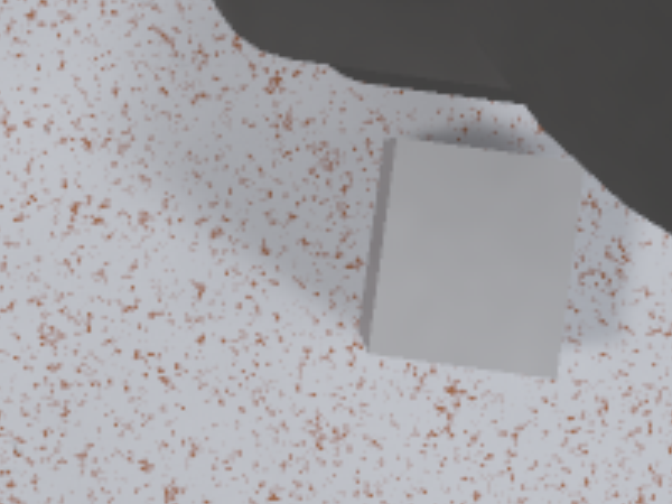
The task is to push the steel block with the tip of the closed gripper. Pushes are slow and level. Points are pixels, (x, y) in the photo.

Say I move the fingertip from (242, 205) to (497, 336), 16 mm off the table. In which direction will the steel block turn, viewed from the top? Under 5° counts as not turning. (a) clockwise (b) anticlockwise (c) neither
b
